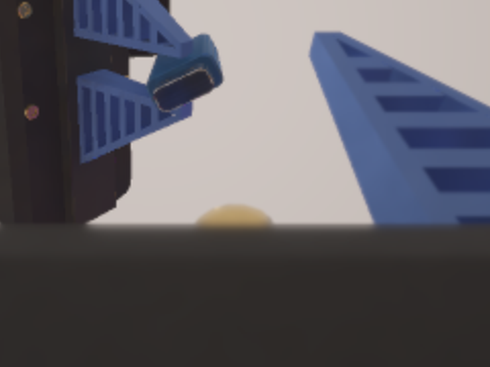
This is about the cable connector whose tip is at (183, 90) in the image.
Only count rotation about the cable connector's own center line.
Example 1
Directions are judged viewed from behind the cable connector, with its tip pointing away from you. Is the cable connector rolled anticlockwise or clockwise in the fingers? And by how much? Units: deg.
clockwise, 27.3°
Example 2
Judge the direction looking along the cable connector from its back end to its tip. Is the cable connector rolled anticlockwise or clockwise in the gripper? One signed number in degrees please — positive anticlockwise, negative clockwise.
-27.3
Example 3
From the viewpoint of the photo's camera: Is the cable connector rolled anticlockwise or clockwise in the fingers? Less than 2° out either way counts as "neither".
anticlockwise
